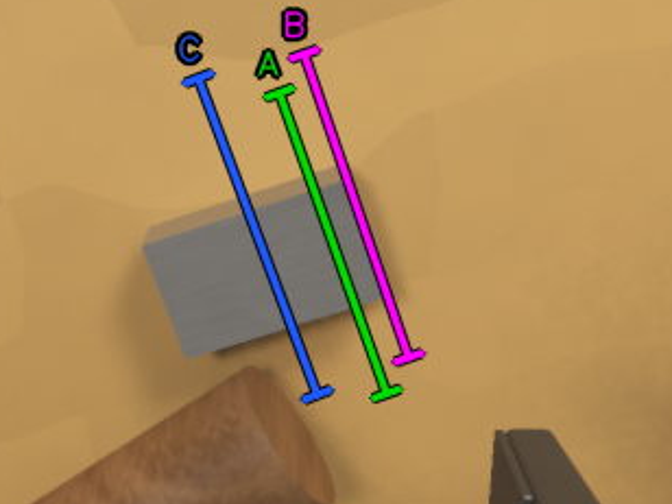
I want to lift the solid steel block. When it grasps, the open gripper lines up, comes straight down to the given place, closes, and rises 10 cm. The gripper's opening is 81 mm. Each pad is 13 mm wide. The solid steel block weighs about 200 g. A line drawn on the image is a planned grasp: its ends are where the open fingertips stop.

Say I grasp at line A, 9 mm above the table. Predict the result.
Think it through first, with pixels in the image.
Open fingertips: (279, 92) and (386, 393)
Way in: clear.
The fingers overlap it by 8 mm from their tips.
Width at the pads: 30 mm
Once gripped, the pads press on it head-on.
Weight: about 200 g
Center of mass: (266, 261), 17 mm horizontally from the middle of where it's gripped
The pads can hold that.
Answer: It's held firmly, and lifts cleanly.
